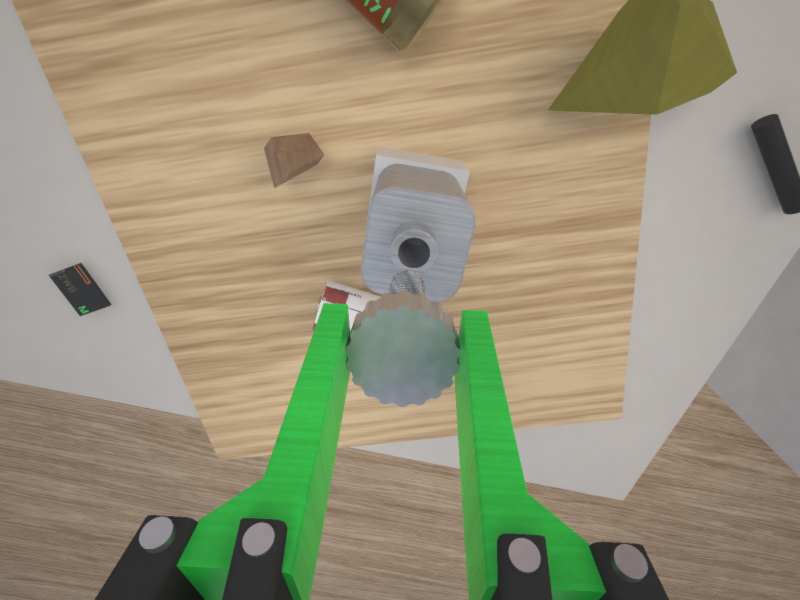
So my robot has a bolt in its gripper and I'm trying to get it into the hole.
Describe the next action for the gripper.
Tilt the bolt's rear end 2.5° away from the viewer, pivoting on its leading end. Move the bolt 2.8 mm to the right and 4.9 mm toward the viewer. Then guide it straight in.

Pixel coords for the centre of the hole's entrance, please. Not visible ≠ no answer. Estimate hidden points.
(414, 253)

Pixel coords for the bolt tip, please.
(407, 285)

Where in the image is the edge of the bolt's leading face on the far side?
(407, 300)

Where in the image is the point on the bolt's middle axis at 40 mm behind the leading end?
(403, 341)

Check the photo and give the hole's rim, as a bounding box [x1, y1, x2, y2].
[397, 237, 430, 268]

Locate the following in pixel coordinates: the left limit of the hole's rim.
(397, 253)

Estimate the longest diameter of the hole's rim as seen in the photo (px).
32 px

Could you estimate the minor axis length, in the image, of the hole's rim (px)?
30 px

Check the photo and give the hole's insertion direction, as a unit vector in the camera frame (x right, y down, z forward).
[0.01, -0.44, 0.90]

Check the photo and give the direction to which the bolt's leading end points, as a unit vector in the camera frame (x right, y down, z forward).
[0.04, -0.40, 0.91]

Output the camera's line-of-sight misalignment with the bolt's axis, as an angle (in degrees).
21.9°

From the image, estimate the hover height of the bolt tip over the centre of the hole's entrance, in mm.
18.8 mm

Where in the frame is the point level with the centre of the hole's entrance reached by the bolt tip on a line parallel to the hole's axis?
(407, 265)
